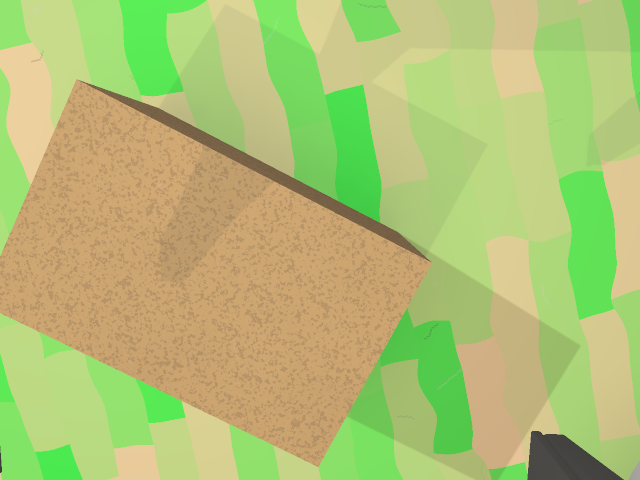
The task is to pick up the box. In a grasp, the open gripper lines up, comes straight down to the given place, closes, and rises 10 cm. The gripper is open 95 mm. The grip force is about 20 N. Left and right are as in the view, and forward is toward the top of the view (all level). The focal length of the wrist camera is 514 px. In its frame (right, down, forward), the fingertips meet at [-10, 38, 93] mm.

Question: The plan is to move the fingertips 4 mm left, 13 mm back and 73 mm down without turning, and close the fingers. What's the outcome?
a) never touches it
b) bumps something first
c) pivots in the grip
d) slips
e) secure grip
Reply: d

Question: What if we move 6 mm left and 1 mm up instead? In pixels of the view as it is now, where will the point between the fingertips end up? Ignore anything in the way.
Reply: [229, 454]

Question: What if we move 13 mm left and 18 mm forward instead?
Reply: [190, 357]

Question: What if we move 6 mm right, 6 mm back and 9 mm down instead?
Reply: [299, 451]

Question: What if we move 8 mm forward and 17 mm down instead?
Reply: [272, 369]

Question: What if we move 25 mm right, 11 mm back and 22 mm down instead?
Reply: [387, 444]

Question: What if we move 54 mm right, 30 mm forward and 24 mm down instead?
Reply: [523, 263]

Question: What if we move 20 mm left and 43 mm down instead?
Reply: [206, 360]
